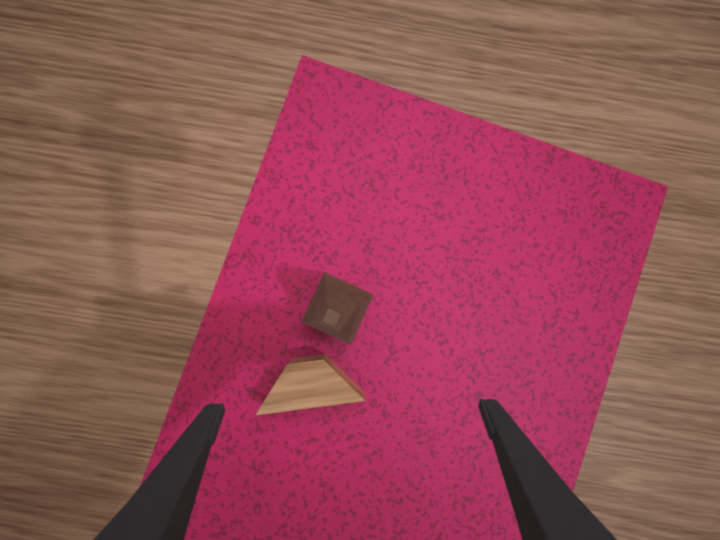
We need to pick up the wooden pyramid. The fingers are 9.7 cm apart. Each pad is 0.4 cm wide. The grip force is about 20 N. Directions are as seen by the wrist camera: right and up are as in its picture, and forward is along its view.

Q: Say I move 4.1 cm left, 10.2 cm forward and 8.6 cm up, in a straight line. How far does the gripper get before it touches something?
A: All the way

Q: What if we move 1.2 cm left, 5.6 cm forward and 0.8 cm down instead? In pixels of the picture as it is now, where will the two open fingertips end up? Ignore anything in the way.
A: (242, 382) and (423, 379)

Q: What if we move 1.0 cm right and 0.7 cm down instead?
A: (250, 424) and (504, 419)

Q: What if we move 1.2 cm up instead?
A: (224, 373) and (478, 370)

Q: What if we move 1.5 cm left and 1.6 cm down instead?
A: (185, 449) and (440, 445)

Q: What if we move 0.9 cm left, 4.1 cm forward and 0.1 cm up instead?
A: (238, 372) and (434, 369)

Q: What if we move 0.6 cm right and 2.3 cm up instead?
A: (239, 344) and (493, 341)

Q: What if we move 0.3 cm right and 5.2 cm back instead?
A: (155, 490) and (564, 481)
